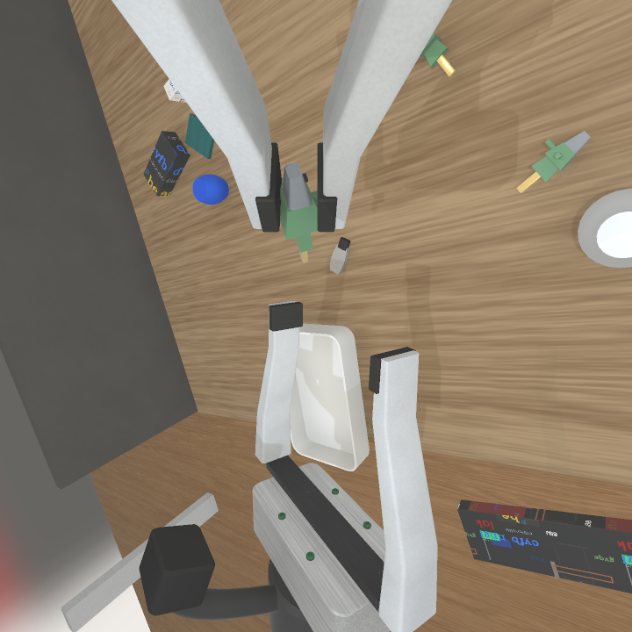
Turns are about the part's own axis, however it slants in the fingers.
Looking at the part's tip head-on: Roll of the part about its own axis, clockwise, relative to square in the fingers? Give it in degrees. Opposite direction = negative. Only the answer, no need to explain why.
18

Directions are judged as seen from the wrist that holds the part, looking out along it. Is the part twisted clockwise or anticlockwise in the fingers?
Anticlockwise
